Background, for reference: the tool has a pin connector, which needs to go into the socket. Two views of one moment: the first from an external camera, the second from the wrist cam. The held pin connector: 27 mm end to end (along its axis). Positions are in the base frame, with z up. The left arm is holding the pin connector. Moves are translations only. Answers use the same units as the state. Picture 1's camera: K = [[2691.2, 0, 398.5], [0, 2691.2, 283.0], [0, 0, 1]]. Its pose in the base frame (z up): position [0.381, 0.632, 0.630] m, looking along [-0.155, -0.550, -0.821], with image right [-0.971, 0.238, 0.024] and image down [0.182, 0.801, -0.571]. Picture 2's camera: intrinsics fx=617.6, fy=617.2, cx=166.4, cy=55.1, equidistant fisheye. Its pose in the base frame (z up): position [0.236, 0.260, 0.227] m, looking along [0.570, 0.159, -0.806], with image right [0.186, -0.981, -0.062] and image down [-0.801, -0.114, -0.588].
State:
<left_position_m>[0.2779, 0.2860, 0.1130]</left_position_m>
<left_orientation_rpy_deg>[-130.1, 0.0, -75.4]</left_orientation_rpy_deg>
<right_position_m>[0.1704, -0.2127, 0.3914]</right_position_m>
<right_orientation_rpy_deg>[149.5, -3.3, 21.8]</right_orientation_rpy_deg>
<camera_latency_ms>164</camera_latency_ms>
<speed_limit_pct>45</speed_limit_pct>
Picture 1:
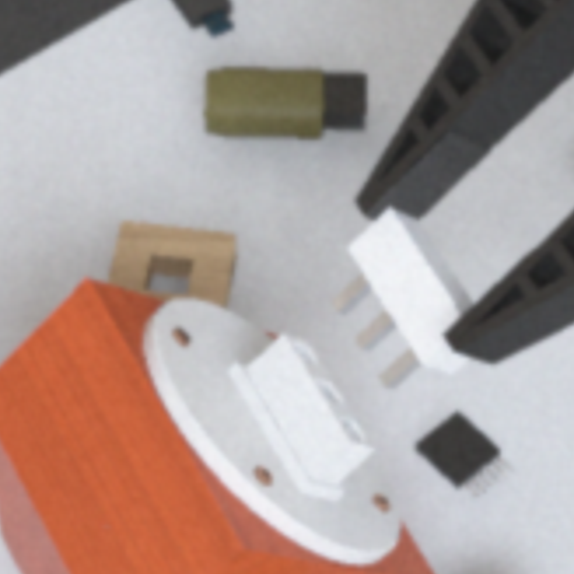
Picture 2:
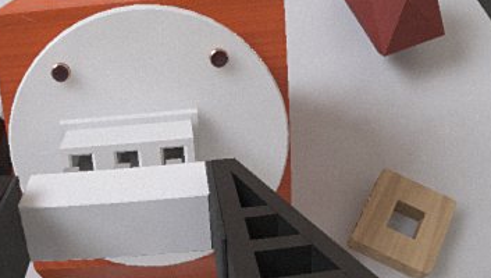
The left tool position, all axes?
[0.2779, 0.2860, 0.1130]
